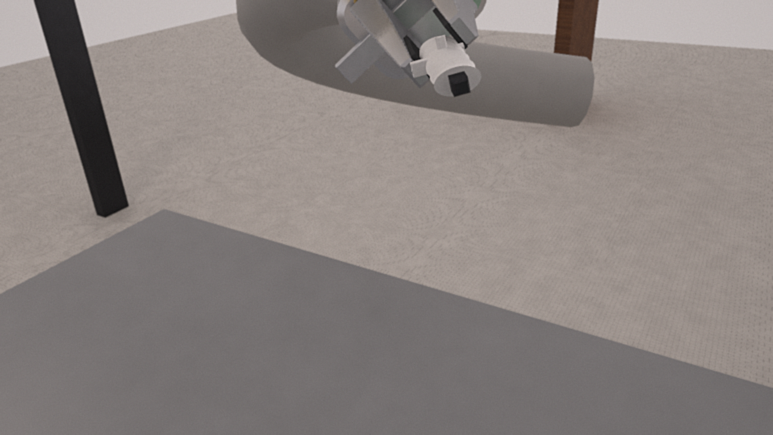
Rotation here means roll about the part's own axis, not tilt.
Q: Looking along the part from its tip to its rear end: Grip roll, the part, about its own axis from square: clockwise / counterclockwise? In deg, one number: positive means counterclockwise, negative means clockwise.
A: -27.9
